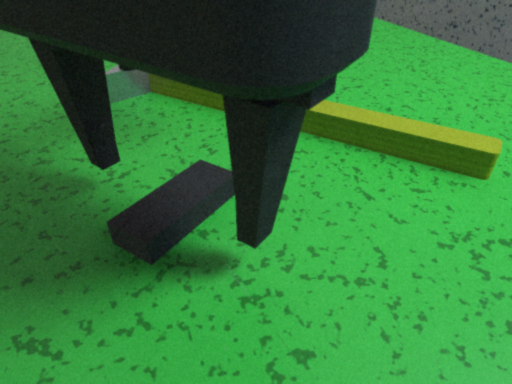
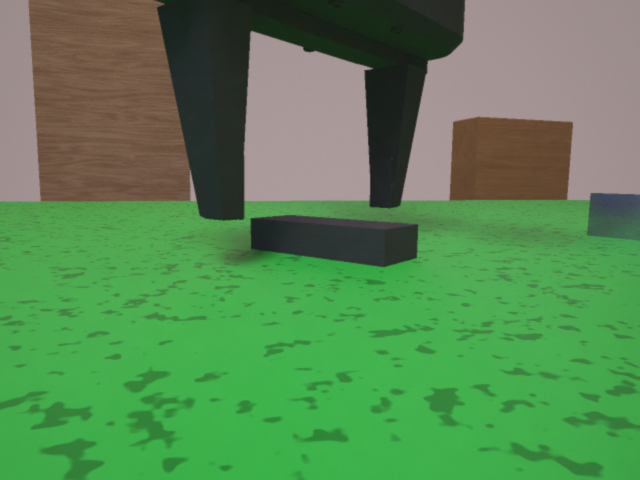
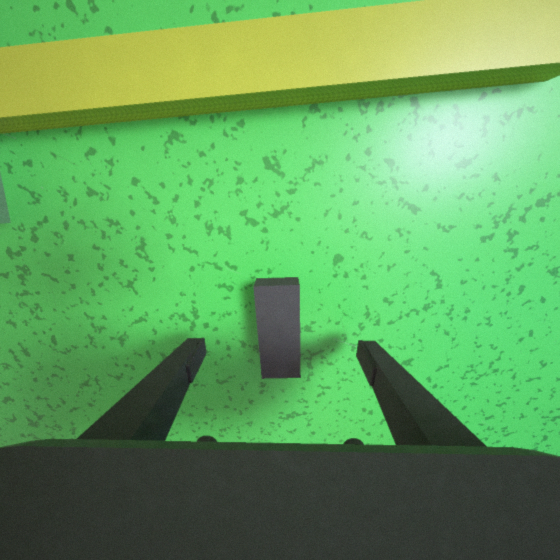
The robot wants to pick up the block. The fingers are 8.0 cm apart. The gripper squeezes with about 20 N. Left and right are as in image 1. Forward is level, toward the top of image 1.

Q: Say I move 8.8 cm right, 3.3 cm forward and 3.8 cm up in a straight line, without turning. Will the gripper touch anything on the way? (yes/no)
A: no
